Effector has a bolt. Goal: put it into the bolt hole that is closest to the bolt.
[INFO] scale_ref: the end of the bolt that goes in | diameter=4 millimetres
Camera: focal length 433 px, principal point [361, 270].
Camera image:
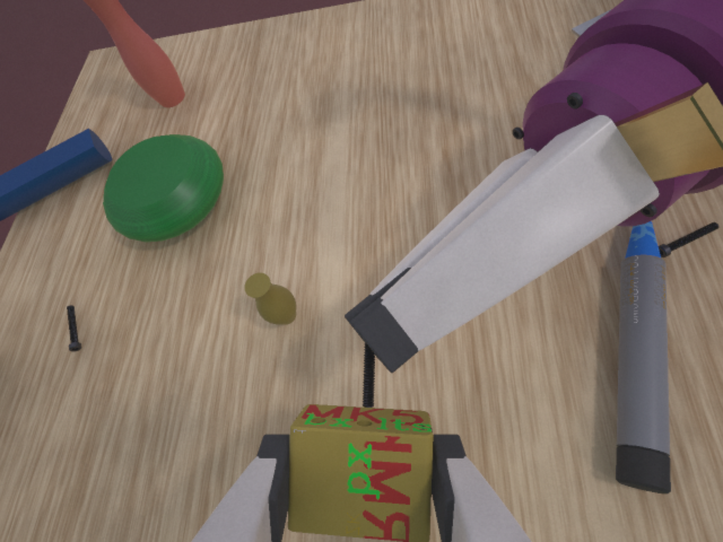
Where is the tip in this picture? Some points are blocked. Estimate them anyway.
[368, 406]
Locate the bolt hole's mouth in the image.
[364, 423]
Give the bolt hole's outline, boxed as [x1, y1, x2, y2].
[356, 420, 372, 426]
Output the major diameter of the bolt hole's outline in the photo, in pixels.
15 px
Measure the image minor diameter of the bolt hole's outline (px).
6 px
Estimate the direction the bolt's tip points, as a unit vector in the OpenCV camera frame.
[-0.03, 1.00, 0.01]
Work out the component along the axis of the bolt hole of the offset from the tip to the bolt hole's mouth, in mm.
5.6 mm
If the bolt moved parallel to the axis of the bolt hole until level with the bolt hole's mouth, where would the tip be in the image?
[367, 422]
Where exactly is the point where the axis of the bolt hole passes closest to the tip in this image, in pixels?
[364, 406]
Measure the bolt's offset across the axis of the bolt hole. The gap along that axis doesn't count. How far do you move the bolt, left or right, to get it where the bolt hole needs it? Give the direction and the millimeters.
1.1 mm left
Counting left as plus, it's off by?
-1.1 mm
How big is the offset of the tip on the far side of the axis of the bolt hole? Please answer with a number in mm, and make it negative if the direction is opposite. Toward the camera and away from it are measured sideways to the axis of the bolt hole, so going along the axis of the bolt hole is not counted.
0.5
